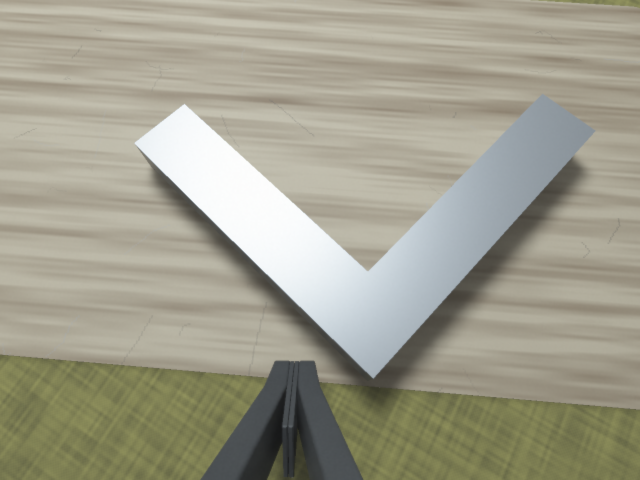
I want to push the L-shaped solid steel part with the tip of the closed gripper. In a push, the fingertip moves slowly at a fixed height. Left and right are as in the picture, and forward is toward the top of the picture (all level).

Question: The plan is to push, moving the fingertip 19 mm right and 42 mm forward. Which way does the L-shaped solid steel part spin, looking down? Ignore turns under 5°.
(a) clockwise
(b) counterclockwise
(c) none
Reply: c
